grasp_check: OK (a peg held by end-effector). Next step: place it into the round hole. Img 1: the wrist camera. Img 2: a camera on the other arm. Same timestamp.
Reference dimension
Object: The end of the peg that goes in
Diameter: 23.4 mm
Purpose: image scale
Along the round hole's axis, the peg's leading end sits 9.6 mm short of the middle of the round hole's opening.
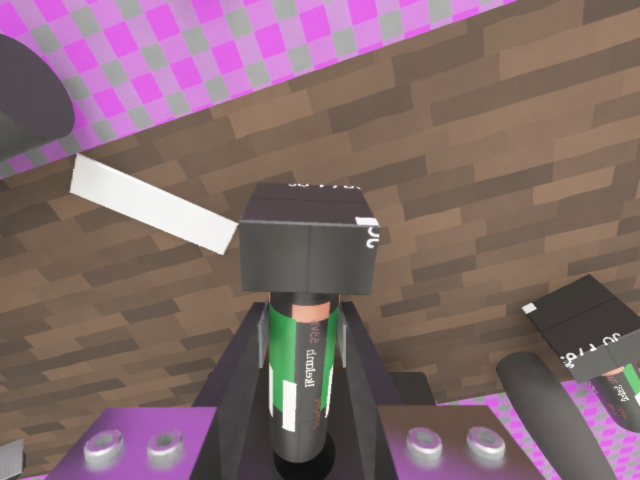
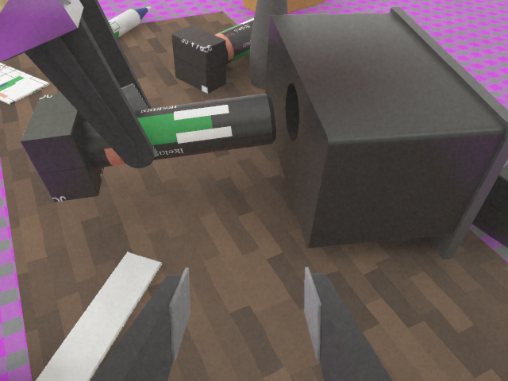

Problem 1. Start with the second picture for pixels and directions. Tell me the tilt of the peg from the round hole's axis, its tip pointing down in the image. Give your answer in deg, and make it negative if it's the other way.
-5

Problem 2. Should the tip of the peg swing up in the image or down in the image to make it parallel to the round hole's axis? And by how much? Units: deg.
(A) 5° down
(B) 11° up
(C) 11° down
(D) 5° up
A

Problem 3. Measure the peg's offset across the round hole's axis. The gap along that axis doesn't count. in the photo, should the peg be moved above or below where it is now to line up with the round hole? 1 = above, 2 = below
1

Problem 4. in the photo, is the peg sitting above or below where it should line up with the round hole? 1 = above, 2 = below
2

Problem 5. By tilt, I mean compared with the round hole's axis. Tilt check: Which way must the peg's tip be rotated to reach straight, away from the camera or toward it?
The tip must be rotated 5° away from the camera.

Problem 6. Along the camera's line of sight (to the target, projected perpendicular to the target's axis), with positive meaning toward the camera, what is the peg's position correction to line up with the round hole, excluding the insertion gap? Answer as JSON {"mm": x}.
{"mm": -1.9}

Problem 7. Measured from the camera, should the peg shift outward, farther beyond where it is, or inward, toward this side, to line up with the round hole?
Outward
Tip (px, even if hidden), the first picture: (297, 437)
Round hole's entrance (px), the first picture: (304, 451)
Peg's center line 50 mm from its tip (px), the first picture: (302, 344)
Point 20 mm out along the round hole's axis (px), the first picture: (304, 425)
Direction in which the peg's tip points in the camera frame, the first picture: [-0.05, 0.91, 0.42]
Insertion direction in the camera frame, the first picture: [-0.01, 0.85, 0.52]
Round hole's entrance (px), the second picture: (291, 112)
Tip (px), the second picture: (272, 118)
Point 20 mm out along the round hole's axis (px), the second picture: (249, 114)
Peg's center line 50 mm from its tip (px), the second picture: (165, 132)
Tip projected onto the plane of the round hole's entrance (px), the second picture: (293, 117)
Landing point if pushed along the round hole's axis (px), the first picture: (297, 448)
